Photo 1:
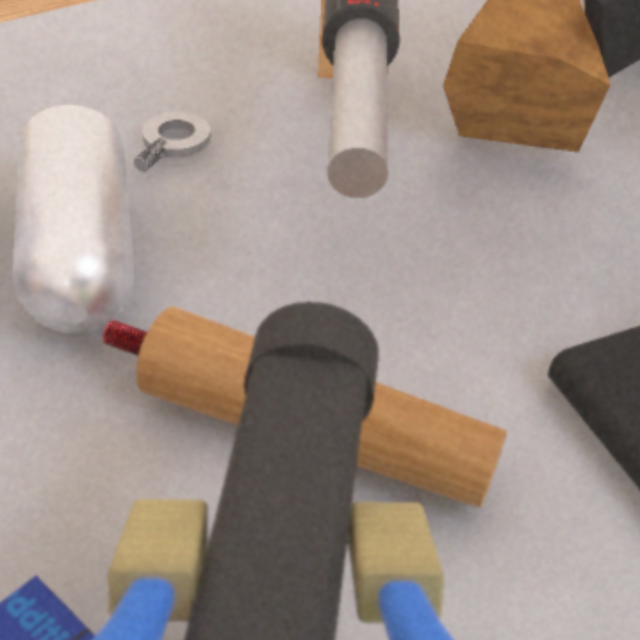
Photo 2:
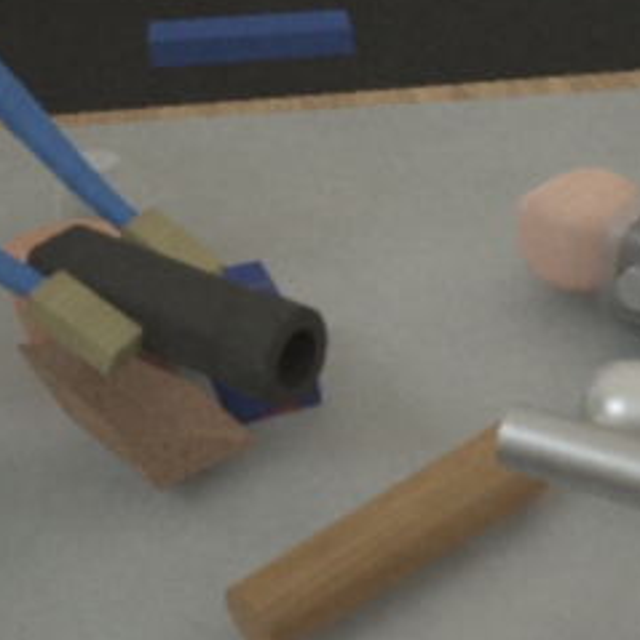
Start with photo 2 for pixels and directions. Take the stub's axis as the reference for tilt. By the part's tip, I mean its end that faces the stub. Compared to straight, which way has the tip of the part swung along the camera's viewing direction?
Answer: Toward the camera

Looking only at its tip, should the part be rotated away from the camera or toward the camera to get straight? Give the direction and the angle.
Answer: Away from the camera, 2°

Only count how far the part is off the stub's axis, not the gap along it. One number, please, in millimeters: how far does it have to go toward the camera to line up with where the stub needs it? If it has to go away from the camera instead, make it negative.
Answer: +5.6 mm

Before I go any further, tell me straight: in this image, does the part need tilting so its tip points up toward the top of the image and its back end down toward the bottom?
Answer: Yes

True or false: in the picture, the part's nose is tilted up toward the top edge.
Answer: False

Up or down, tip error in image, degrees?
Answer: Down 5°

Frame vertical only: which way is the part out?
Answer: Toward the top

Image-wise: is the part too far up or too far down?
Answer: Too far up
